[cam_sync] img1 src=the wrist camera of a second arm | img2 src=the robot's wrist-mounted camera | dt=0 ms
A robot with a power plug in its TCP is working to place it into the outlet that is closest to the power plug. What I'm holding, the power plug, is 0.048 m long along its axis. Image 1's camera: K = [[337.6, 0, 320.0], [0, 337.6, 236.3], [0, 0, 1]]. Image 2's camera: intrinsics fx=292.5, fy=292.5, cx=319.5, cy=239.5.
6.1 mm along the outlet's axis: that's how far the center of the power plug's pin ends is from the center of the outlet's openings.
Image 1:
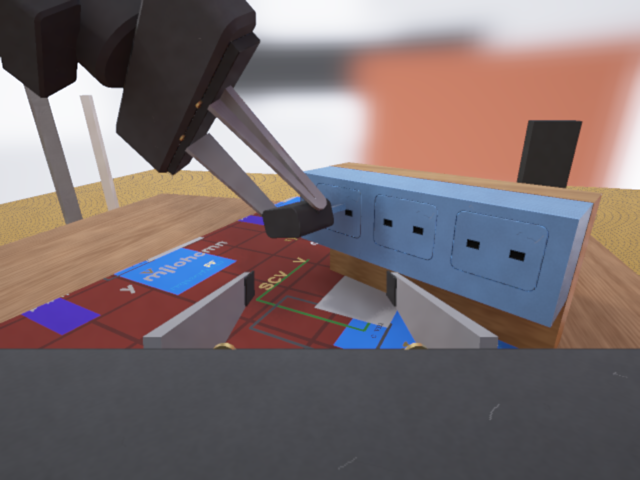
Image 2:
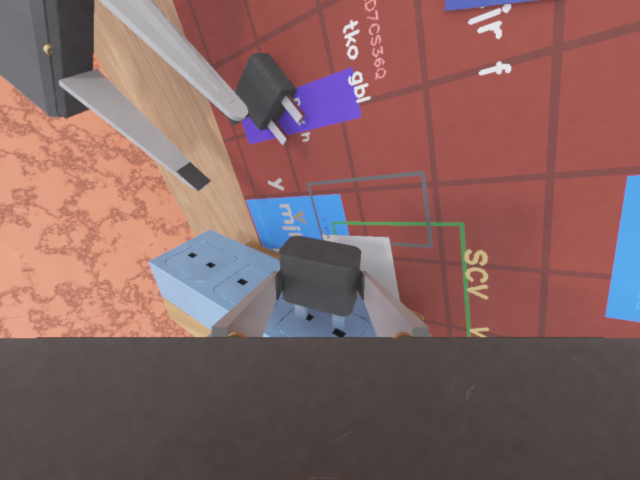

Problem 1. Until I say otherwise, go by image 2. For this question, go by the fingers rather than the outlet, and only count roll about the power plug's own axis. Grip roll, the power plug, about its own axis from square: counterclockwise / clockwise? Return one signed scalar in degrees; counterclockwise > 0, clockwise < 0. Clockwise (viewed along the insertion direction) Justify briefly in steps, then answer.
Across its leading end, its midline runs from (296, 314) to (344, 327)
Square in the fingers, that would run from (294, 320) to (345, 320)
So it's rolled about 19° clockwise
Final answer: -19
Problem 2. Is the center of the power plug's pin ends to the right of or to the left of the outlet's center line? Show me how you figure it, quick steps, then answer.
Leading end at (320, 320), outlet at (322, 324)
Gap along the axis ≈ 6.1 mm
Pushed straight in, it lands at (320, 328)
Its miss has a component of 2.7 px left
Scale that way ≈ 1.74 px/mm
Offset = 2.7 / 1.74 = 1.6 mm
Final answer: left
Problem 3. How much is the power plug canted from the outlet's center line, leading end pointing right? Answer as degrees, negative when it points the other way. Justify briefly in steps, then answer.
Leading end at (320, 320)
30 mm back along its center line: (320, 279)
If it were straight, that would be at (320, 279)
The difference has a component of 0.0 px left
At about 1.98 px/mm, that's 0.0 / 1.98 = 0.0 mm
Its back end leans asin(0.0 / 30) = 0° that way
Final answer: 0
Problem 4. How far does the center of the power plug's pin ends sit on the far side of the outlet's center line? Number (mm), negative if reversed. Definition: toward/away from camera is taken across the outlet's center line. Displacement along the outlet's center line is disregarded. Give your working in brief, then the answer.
Image 2: leading end at (320, 320), outlet at (322, 324)
Image 1: leading end at (331, 207), outlet at (337, 210)
Let g be the gap along the axis, d the offset away from image 2's camera, and s the offset to the right in image 2
s ≈ -1.5 mm
In image 2 it looks 2.0 mm out along the axis: 0.66 g + 0.75 d + 0.01 s = 2.0
In image 1 it looks -2.9 mm across the axis (down is positive): 0.98 d + 0.17 s = -2.9
Solving: g = 6.1 mm, d = -2.7 mm
Final answer: -2.7
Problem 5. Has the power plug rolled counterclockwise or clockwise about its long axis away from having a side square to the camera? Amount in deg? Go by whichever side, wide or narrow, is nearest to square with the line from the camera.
clockwise, 19°
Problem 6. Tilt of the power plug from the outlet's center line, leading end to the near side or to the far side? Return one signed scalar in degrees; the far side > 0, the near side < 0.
0
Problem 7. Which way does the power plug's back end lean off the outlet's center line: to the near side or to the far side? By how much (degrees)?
0°
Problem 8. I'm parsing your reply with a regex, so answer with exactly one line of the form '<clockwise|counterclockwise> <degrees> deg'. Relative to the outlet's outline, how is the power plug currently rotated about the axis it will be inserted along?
counterclockwise 15 deg
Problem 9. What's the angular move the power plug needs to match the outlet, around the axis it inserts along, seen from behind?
15 degrees clockwise
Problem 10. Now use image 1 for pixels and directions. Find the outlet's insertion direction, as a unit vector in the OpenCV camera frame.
[0.70, -0.27, 0.66]
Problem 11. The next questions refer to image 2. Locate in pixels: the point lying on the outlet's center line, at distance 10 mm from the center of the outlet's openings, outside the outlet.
(322, 312)
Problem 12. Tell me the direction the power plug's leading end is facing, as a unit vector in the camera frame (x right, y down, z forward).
[0.00, 0.84, 0.54]
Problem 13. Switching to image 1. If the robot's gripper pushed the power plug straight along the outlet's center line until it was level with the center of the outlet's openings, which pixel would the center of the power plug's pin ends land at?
(337, 206)
